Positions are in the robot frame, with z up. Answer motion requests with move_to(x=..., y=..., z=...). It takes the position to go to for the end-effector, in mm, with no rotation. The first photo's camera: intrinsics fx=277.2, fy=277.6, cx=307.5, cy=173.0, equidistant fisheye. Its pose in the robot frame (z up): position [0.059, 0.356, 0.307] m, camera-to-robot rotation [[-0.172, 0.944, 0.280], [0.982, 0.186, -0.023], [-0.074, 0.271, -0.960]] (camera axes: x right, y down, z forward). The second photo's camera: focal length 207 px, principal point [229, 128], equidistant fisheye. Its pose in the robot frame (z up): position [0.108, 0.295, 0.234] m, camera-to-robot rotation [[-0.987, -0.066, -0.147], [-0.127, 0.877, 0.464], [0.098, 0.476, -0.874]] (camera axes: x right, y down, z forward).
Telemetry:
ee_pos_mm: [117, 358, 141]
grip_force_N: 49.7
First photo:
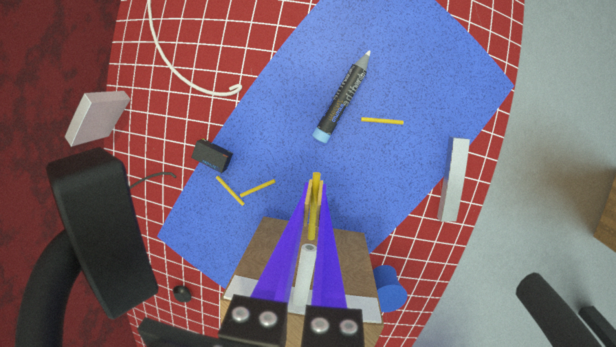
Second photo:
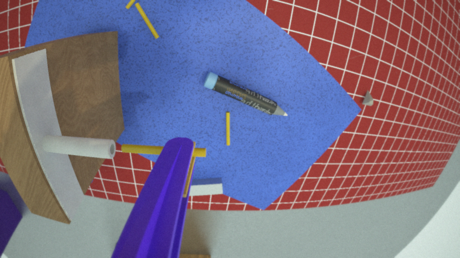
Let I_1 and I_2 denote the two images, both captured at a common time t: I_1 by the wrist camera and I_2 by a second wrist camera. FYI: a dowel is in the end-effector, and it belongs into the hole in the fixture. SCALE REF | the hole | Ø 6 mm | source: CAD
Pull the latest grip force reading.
49.7 N
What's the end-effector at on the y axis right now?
358 mm
